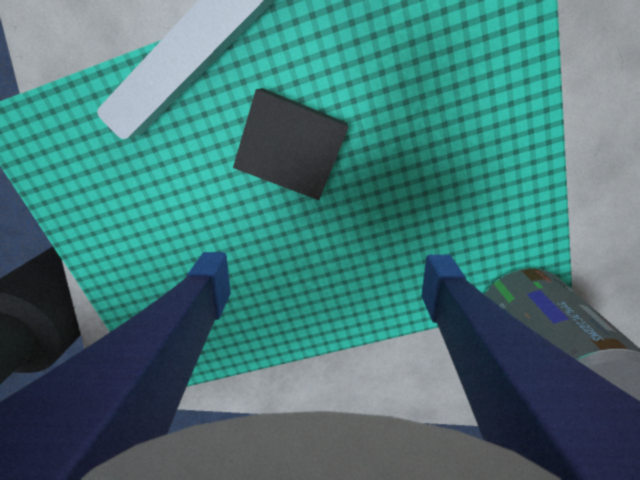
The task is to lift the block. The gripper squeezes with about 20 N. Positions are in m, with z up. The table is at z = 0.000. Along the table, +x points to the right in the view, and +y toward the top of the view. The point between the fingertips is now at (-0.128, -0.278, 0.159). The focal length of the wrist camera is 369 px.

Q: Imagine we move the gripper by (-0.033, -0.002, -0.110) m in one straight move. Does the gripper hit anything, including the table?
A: No.

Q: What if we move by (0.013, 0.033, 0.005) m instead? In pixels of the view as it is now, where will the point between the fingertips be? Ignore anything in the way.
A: (365, 196)

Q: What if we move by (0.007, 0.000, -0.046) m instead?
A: (341, 229)

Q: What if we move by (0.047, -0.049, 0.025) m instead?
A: (452, 425)

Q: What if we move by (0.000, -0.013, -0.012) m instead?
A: (325, 288)

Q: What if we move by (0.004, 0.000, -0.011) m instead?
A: (336, 262)

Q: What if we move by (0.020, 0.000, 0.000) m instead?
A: (377, 275)

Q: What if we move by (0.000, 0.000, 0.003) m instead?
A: (325, 278)

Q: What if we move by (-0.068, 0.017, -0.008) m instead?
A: (149, 223)
